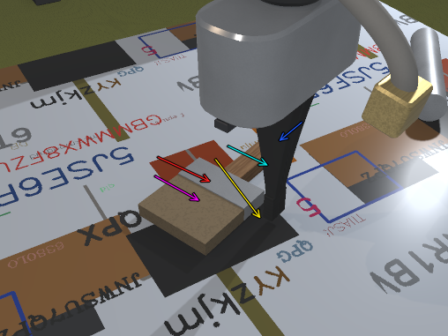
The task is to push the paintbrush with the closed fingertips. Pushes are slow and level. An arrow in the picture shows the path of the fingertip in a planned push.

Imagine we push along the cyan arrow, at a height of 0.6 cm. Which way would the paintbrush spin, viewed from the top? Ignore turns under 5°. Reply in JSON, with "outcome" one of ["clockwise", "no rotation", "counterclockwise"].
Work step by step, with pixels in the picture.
The push goes from (228, 146) to (266, 164).
In the picture, it goes mostly right.
The center of mass is at (221, 187).
The push's line passes above the center of mass.
Pushing right, above the center of mass, turns it clockwise.
Answer: {"outcome": "clockwise"}
